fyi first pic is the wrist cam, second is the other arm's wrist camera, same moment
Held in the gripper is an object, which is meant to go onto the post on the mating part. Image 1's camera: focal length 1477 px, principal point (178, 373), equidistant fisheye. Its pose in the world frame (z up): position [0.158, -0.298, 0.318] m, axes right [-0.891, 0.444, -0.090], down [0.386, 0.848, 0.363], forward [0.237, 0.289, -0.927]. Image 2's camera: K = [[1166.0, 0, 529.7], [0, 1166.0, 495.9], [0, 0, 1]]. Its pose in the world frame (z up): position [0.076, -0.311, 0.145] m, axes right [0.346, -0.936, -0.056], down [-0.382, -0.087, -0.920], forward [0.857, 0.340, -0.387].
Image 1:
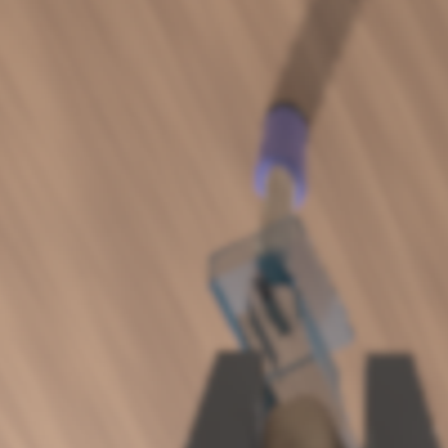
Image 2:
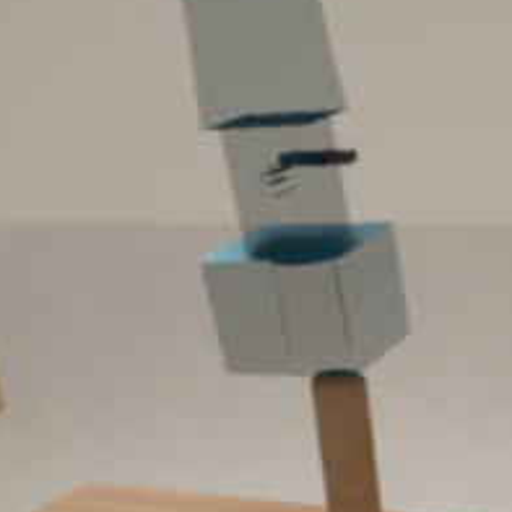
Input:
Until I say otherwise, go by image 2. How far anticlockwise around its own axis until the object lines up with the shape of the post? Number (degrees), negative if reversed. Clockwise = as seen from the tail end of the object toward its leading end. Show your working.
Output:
Across its leading end, its midline runs from (257, 351) to (386, 354)
Matched to the post, that would run from (258, 350) to (385, 355)
So it's rolled about 2° anticlockwise
Answer: -2
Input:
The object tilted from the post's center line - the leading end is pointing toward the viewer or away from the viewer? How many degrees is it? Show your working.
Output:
If it were straight, the object would be seen about 75° from end-on
It's seen about 72° from end-on
Its tail end leans 75 - 72 = 3° toward the viewer, so its leading end points away from the viewer
Answer: Away, 3°
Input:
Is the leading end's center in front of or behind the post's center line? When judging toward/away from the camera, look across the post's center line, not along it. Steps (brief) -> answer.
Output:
Image 2: leading end at (320, 352), post at (337, 373)
Image 1: leading end at (276, 284), post at (272, 268)
Let g be the gap along the axis, d the offset away from image 2's camera, and s the offset to the right in image 2
s ≈ -1.6 mm
In image 2 it looks 2.6 mm out along the axis: 0.96 g + 0.28 d = 2.6
In image 1 it looks 2.4 mm out along the axis: 0.3 g + 0.84 d - 0.45 s = 2.4
Solving: g = 2.4 mm, d = 1.2 mm
Answer: Behind
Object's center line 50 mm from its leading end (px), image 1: (301, 408)
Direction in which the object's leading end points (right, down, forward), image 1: [0.01, -0.35, 0.94]
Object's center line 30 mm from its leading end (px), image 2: (268, 88)
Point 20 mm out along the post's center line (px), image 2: (316, 201)
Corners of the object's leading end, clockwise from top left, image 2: (222, 375), (288, 329), (413, 331), (357, 379)
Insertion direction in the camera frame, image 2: [0.06, 0.92, 0.39]
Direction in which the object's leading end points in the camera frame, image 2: [0.10, 0.89, 0.45]
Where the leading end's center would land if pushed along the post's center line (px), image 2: (323, 372)
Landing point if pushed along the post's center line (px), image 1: (277, 279)
